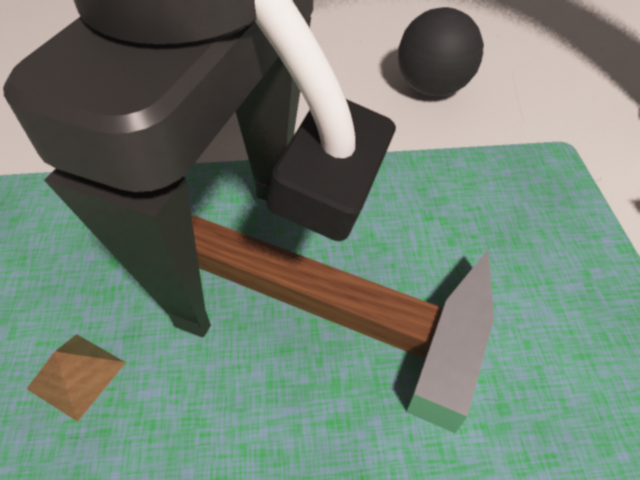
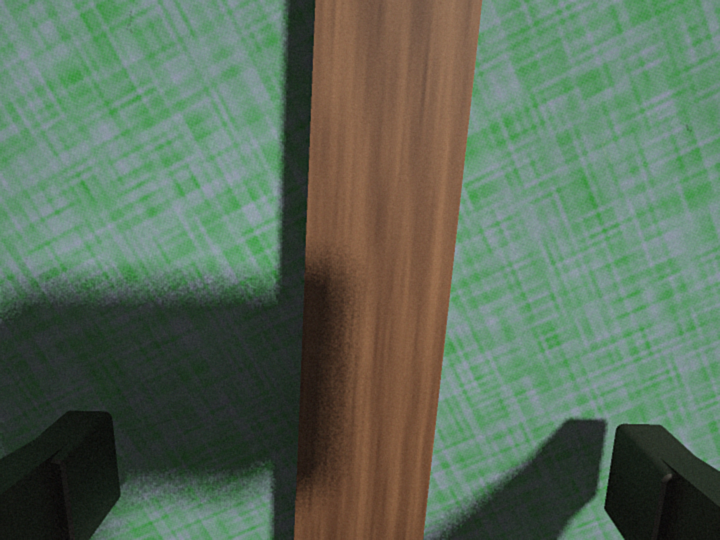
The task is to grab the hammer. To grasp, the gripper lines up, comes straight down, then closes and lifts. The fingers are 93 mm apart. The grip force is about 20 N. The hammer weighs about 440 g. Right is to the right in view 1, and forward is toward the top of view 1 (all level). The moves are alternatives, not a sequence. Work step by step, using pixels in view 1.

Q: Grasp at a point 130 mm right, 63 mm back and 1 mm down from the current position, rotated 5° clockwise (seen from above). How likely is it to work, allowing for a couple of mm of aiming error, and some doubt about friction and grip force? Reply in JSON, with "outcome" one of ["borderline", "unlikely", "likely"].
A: Open fingertips: (443, 434) and (492, 286)
Their height above the table: 10 mm
Way in: a finger hits the hammer at (488, 255).
Answer: {"outcome": "unlikely"}

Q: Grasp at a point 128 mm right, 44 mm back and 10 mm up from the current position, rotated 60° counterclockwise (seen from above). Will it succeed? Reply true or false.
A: Open fingertips: (403, 256) and (537, 377)
Their height above the table: 22 mm
Way in: clear.
The fingers overlap it by 4 mm from their tips.
Width at the pads: 33 mm
Once gripped, the pads press on it about 5° from head-on.
Weight: about 440 g
Center of mass: (440, 338), 17 mm horizontally from the middle of where it's gripped
The pads can hold that.
Answer: true
